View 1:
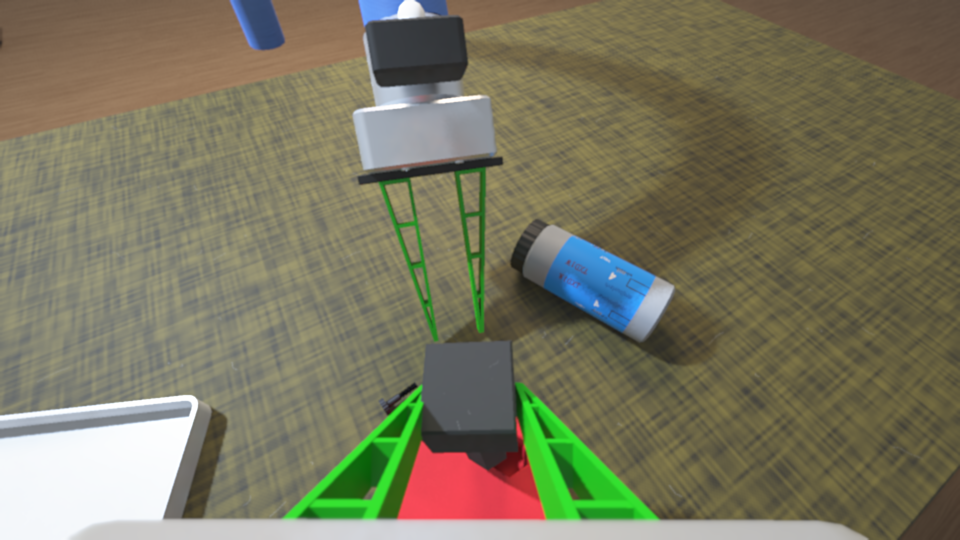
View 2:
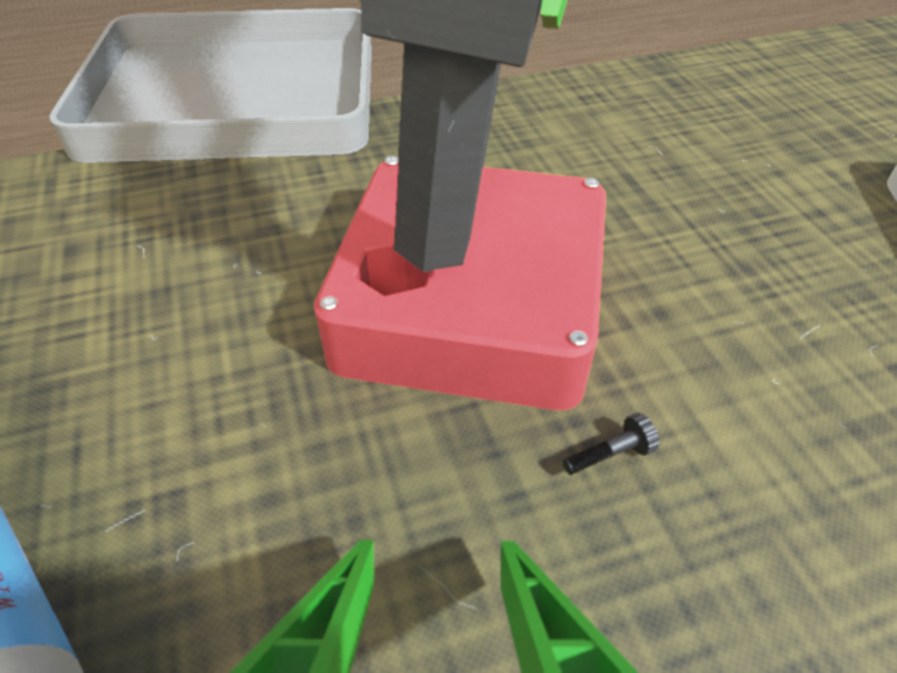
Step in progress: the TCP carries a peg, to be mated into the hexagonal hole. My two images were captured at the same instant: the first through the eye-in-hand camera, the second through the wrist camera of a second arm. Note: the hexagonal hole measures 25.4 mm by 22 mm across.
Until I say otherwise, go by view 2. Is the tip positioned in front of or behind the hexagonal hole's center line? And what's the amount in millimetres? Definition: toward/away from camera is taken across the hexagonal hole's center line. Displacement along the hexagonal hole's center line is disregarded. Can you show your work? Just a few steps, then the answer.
Tip at (432, 244), hexagonal hole at (394, 266)
Gap along the axis ≈ 11.9 mm
Pushed straight in, it lands at (433, 274)
Its miss has a component of 9.3 px toward the viewer
Scale that way ≈ 2.18 px/mm
Offset = 9.3 / 2.18 = 4.3 mm
Final answer: 4.3 mm in front

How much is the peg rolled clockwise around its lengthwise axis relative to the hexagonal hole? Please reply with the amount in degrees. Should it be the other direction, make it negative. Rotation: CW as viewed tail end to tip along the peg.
1

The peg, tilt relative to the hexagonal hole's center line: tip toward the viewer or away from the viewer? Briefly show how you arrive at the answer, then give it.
Tip at (432, 244)
50 mm back along its center line: (450, 89)
If it were straight, that would be at (429, 83)
The difference has a component of 5.0 px toward the viewer
At about 2.07 px/mm, that's 5.0 / 2.07 = 2.4 mm
Its tail end leans asin(2.4 / 50) = 3° that way, so its tip points away from the viewer
Final answer: away

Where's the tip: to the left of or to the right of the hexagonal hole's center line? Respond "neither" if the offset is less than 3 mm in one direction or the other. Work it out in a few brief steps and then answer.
Tip at (432, 244), hexagonal hole at (394, 266)
Gap along the axis ≈ 11.9 mm
Pushed straight in, it lands at (433, 274)
Its miss has a component of 38.4 px to the right
Scale that way ≈ 3.22 px/mm
Offset = 38.4 / 3.22 = 11.9 mm
Final answer: right
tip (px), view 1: (487, 446)
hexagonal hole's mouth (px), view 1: (508, 452)
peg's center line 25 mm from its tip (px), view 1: (483, 435)
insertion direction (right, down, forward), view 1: [-0.02, 0.60, 0.80]
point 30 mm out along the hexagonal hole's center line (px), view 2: (388, 186)
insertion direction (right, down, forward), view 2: [0.00, 0.67, 0.74]
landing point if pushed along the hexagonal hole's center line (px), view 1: (486, 451)

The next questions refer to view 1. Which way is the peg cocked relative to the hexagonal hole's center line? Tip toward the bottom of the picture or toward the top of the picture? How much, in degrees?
1 deg down

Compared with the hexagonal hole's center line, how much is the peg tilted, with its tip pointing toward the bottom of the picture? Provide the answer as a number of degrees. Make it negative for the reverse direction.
1
